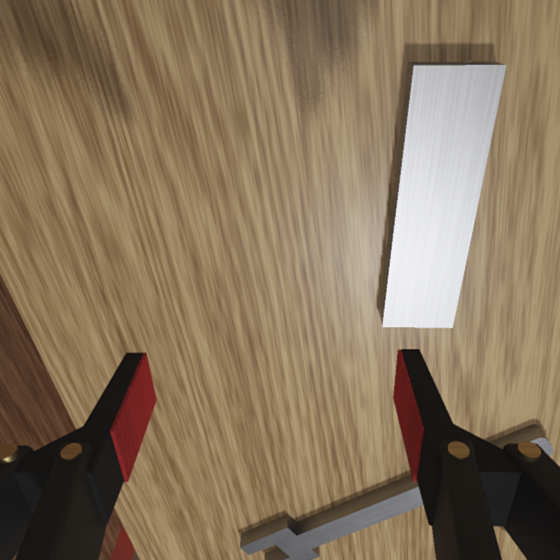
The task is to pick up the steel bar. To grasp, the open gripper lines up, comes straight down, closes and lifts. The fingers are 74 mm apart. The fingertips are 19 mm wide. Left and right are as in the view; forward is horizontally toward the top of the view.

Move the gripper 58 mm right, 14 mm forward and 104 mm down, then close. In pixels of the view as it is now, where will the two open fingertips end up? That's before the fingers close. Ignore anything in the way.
(326, 209) and (486, 205)

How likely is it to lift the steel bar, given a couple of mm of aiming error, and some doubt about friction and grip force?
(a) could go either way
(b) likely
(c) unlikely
a
